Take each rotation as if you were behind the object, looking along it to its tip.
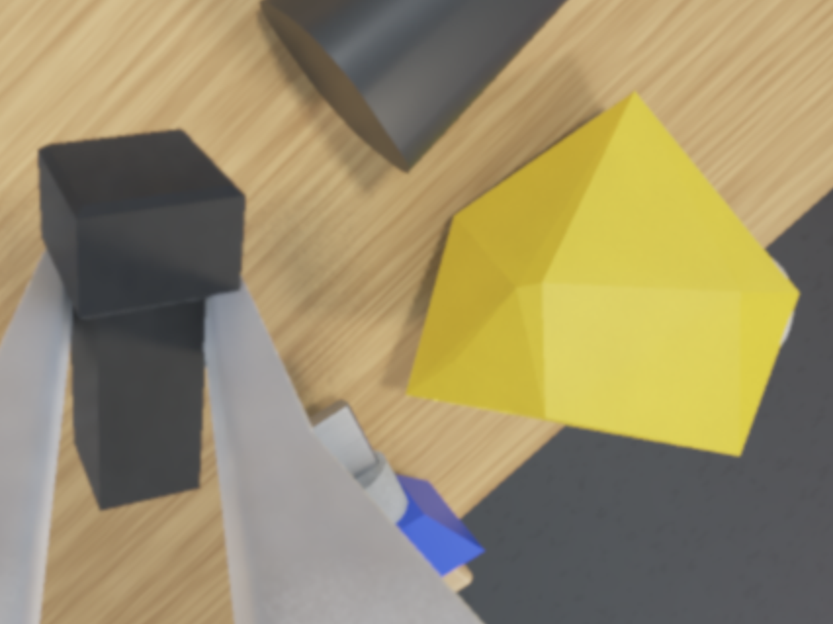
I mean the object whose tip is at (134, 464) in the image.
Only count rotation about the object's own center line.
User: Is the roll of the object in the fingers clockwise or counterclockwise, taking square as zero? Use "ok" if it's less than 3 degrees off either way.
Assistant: counterclockwise
